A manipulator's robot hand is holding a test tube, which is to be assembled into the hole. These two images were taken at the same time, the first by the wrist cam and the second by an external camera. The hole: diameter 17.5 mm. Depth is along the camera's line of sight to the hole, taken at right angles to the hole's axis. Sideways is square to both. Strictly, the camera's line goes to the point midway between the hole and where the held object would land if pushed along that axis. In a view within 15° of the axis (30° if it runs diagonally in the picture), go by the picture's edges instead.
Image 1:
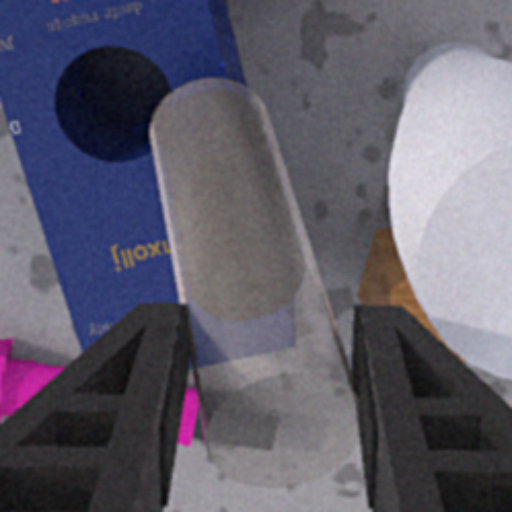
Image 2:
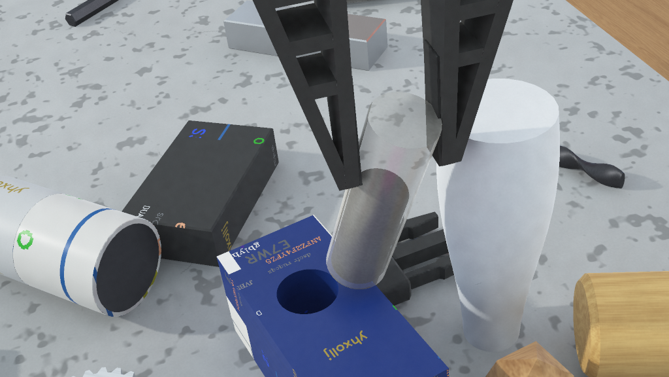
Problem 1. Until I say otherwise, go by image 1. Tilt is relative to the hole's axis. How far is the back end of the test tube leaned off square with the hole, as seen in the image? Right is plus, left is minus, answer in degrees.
16°
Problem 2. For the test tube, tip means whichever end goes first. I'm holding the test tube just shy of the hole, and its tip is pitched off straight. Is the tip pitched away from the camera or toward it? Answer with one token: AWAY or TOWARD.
TOWARD
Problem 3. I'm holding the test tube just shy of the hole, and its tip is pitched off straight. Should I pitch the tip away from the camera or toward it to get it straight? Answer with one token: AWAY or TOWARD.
AWAY
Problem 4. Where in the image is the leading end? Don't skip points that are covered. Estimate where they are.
(209, 126)
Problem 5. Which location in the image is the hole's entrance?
(114, 105)
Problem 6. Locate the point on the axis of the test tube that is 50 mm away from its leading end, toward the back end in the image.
(269, 367)
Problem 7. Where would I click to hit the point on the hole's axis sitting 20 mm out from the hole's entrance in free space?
(94, 142)
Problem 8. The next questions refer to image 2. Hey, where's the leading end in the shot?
(355, 264)
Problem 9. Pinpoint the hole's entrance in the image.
(307, 291)
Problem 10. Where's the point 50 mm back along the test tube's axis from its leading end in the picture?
(395, 148)
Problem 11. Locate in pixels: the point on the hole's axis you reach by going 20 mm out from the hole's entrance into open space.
(299, 237)
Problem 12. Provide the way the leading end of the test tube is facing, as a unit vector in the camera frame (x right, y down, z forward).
[-0.16, 0.61, 0.78]
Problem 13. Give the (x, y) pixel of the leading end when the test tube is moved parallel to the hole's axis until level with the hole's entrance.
(357, 281)
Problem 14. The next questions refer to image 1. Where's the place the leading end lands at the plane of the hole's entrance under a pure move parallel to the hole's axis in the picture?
(211, 115)
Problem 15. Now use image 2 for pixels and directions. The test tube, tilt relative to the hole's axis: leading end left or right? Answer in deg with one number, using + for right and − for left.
-13
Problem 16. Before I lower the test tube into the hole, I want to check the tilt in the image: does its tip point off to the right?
No
